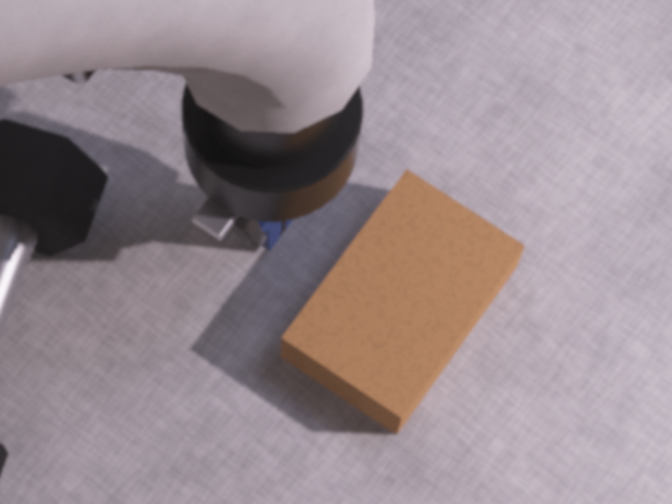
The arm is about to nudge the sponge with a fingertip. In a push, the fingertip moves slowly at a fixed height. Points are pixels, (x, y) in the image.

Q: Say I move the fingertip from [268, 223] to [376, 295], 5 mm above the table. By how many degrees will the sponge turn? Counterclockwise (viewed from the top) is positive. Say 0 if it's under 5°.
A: 0
